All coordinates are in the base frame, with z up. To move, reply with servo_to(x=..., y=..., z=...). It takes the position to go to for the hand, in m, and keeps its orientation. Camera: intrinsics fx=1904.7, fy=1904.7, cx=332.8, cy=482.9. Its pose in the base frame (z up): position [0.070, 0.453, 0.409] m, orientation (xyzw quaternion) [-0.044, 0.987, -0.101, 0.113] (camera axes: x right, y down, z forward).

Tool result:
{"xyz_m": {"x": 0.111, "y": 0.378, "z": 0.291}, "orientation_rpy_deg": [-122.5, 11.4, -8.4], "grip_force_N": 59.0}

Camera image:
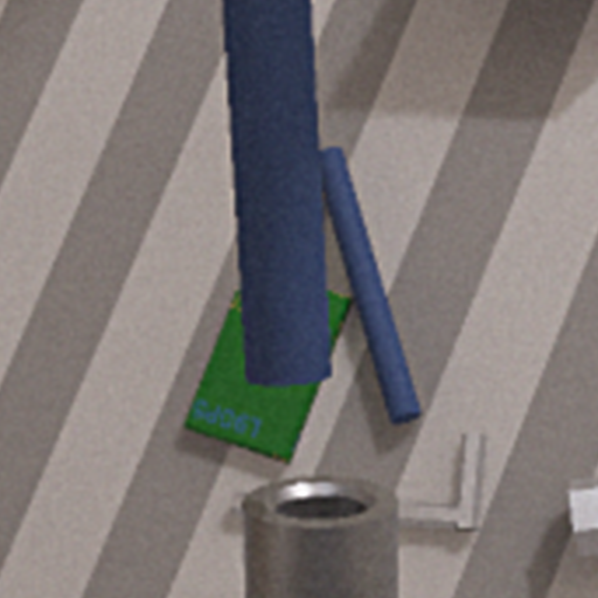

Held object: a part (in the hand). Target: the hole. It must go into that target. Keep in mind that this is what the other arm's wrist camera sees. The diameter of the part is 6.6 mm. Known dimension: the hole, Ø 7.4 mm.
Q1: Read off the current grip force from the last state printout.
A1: 59.0 N
